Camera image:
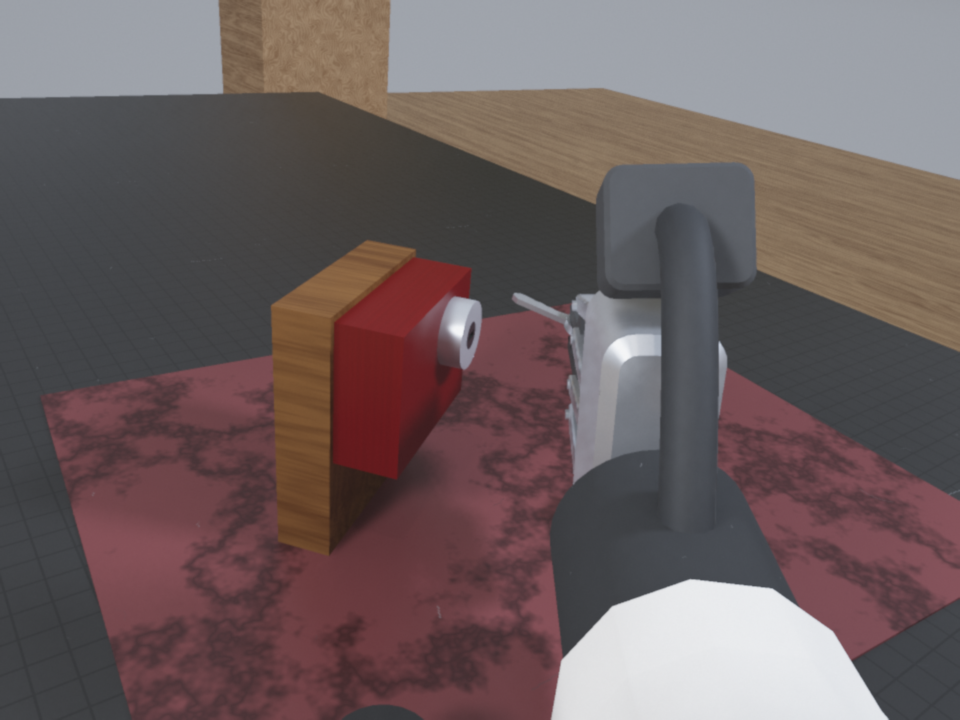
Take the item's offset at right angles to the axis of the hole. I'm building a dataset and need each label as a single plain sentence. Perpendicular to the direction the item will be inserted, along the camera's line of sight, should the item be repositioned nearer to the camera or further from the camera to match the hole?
It should be repositioned nearer to the camera.
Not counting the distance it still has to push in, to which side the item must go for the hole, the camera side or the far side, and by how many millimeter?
To the camera side, 21.7 mm.
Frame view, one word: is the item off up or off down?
up
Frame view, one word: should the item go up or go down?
down
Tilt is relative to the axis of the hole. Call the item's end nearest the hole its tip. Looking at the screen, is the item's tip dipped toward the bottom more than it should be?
No
